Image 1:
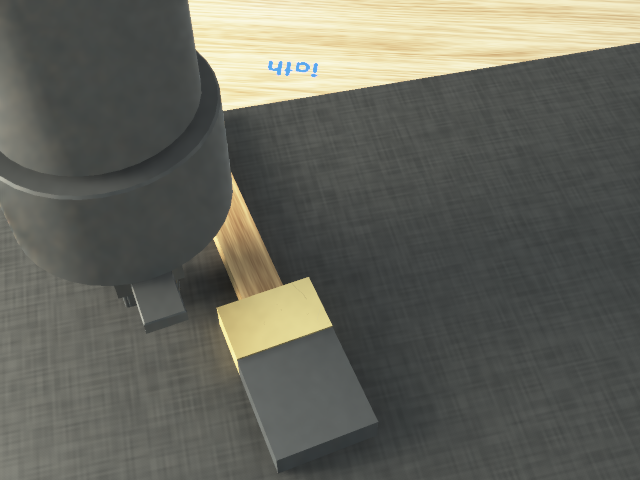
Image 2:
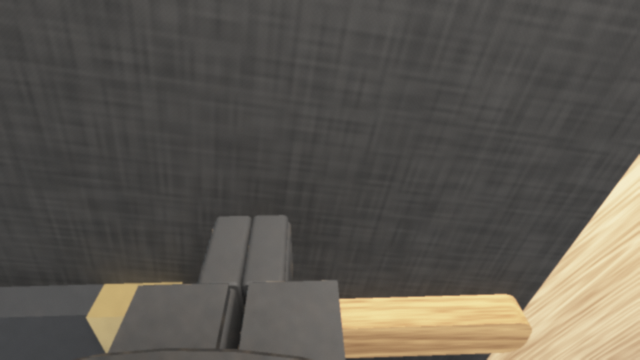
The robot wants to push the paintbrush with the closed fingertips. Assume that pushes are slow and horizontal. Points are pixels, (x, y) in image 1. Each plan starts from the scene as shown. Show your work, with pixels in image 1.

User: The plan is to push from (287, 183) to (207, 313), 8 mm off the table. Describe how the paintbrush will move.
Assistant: Center of mass: (258, 288)
Looking along the push, its line passes 13 mm right of the center of mass.
Pushing on the right turns it counterclockwise.
Answer: It slides, and turns counterclockwise by about 30° (seen from above).

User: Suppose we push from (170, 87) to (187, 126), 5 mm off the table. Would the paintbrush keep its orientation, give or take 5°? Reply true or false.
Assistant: Center of mass: (258, 288)
The line of the push goes through the center of mass.
That leaves almost no lever to turn it.
Answer: true

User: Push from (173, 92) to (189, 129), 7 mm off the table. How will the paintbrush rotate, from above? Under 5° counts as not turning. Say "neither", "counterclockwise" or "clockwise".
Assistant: Center of mass: (258, 288)
The line of the push goes through the center of mass.
That leaves almost no lever to turn it.
Answer: neither
